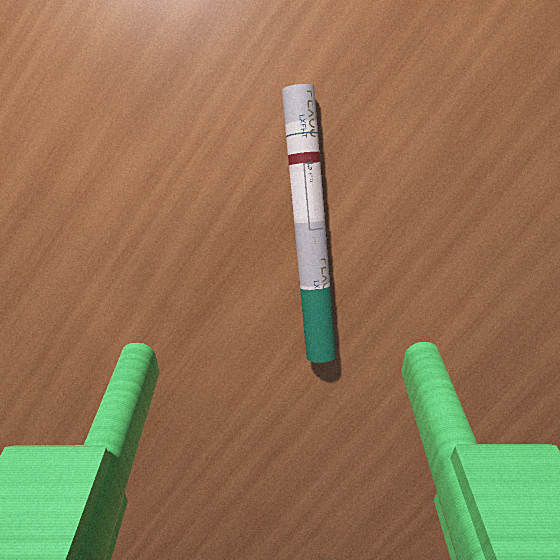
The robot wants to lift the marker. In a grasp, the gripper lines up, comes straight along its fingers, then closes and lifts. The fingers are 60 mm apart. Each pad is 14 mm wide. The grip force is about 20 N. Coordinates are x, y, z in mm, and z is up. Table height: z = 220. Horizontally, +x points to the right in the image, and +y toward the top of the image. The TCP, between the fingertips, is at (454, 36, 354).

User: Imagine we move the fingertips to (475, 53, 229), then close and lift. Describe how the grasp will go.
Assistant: It's held firmly, and lifts cleanly.

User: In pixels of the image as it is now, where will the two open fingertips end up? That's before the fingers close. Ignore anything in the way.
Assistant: (262, 240) and (377, 240)

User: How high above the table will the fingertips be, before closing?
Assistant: 9 mm

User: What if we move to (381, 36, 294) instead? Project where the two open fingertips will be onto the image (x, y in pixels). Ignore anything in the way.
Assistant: (12, 301) and (169, 301)

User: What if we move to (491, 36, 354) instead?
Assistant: (309, 359) and (552, 358)
